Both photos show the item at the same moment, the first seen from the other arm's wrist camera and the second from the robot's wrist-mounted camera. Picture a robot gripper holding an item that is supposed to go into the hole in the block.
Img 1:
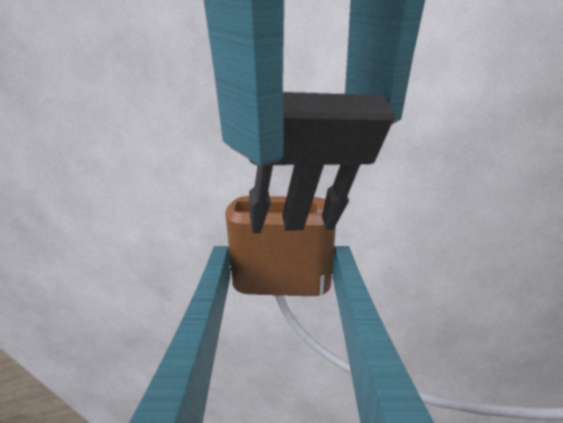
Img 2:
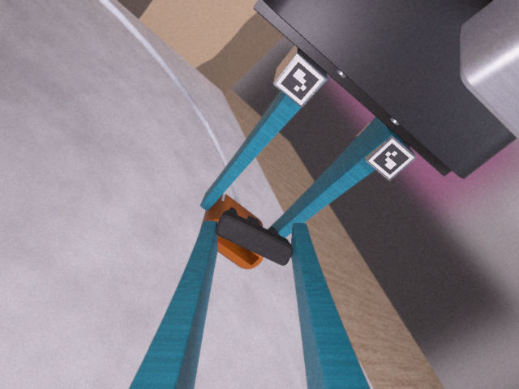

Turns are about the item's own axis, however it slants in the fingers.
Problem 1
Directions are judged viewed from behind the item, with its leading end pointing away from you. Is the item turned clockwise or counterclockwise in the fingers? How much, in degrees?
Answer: clockwise, 25 degrees
